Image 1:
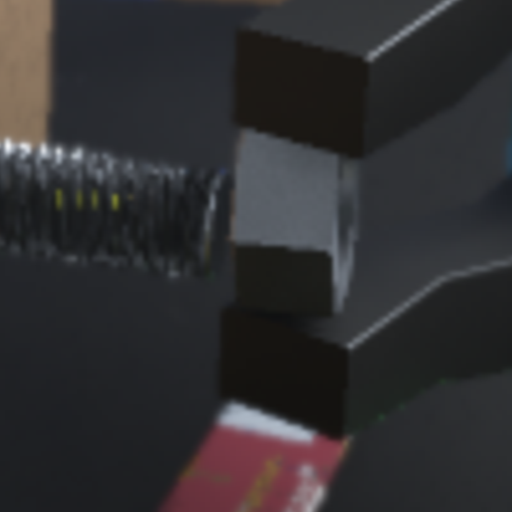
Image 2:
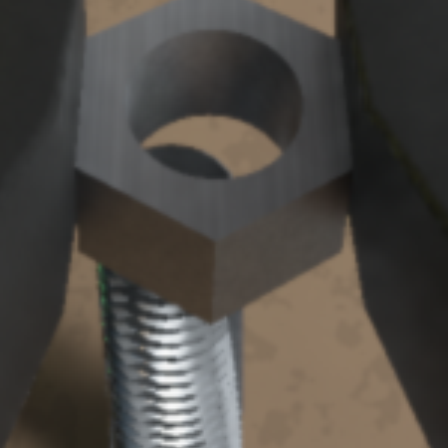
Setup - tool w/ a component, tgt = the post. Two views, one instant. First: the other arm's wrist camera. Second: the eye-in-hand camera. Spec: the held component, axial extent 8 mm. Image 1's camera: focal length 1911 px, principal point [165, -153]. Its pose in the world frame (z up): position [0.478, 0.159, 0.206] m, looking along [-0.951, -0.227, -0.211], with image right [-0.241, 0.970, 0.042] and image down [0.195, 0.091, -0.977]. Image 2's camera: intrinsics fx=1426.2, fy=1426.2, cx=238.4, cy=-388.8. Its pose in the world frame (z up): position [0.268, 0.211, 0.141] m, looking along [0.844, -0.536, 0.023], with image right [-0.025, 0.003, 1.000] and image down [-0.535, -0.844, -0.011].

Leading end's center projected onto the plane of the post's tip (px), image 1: [224, 195]
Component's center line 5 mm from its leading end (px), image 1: [306, 204]
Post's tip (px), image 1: [222, 226]
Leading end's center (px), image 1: [249, 199]
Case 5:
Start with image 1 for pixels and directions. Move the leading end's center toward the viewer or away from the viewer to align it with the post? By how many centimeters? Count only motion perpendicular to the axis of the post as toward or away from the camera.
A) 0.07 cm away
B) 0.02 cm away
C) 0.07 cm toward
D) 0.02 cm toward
A
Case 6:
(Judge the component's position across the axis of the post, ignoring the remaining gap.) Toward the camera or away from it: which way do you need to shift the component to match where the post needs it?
Away
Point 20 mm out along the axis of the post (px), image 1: [452, 258]
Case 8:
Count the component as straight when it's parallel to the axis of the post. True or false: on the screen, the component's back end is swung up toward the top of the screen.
True
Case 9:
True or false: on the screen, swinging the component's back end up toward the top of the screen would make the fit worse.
True
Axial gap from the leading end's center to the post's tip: 0.22 cm
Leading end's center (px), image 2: [209, 187]
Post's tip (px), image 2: [167, 204]
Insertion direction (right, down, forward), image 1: [-0.97, -0.09, 0.23]
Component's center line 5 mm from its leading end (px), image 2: [212, 137]
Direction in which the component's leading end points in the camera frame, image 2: [-0.04, 0.84, 0.55]
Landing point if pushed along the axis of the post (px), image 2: [209, 208]
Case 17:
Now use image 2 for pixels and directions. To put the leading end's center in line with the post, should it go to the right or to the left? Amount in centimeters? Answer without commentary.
0.27 cm left
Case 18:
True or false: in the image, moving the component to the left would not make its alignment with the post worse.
True
